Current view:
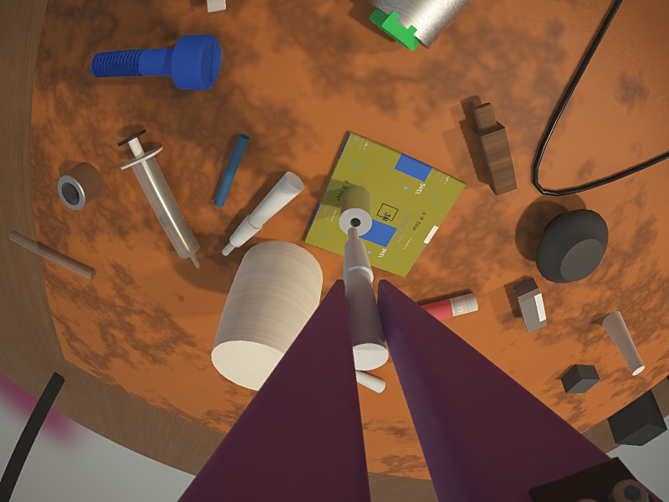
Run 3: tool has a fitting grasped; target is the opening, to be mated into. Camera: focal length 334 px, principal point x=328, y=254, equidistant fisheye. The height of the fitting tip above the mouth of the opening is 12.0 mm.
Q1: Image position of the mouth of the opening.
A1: x=355, y=222

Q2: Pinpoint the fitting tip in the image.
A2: x=352, y=230

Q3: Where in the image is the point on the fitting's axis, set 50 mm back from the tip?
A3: x=360, y=297

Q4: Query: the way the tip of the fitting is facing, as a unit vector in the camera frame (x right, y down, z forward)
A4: [0.00, -0.57, 0.82]

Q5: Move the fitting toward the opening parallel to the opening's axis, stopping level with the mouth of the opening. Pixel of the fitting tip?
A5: x=353, y=218

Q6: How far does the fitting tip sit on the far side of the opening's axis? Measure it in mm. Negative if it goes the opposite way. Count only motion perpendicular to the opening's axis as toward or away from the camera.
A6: -3

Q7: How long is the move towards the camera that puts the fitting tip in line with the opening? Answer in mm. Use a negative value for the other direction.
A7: -3

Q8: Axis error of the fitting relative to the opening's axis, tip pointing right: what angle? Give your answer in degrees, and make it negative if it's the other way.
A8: -5

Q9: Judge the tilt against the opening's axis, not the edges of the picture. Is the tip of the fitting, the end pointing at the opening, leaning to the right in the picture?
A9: No

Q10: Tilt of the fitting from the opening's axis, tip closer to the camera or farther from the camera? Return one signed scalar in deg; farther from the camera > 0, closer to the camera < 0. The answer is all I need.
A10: 3

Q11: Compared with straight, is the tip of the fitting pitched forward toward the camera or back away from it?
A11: The tip is pitched back away from the camera.

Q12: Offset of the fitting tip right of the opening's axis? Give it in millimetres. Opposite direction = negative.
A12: -1
